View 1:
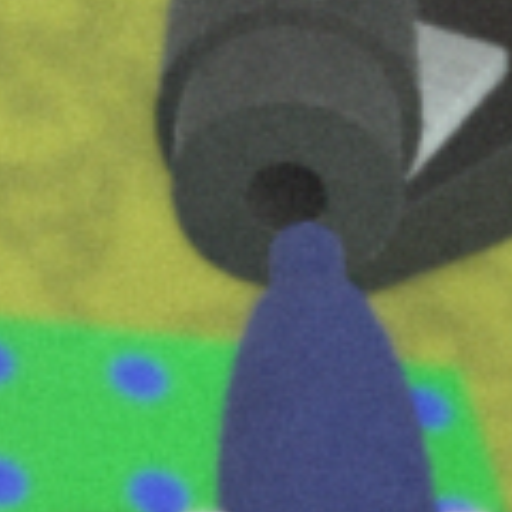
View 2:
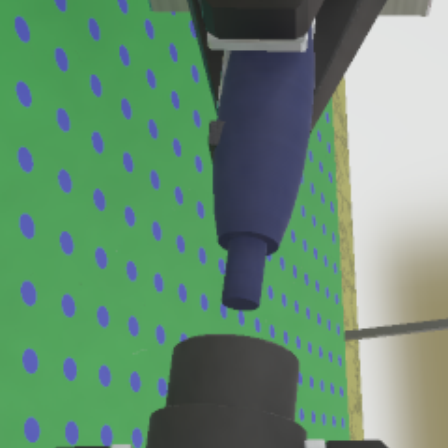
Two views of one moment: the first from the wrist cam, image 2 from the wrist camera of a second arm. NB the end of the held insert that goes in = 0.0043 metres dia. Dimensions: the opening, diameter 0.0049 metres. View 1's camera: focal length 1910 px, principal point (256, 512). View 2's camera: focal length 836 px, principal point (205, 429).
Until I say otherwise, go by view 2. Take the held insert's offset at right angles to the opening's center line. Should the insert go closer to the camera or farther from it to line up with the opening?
Farther

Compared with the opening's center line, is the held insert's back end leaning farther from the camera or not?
no

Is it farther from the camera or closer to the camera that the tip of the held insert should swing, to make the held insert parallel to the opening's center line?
closer

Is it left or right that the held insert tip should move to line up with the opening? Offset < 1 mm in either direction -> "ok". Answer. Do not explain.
ok
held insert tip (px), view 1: (305, 252)
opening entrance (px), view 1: (286, 198)
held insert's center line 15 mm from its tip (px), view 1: (318, 412)
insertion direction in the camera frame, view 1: [0.03, -0.67, 0.74]
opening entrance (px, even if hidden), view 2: (236, 355)
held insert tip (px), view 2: (240, 304)
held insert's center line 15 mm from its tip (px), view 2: (256, 180)
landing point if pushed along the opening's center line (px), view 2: (235, 351)
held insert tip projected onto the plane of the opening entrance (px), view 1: (306, 199)

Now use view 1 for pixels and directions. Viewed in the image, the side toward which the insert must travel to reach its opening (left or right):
Left
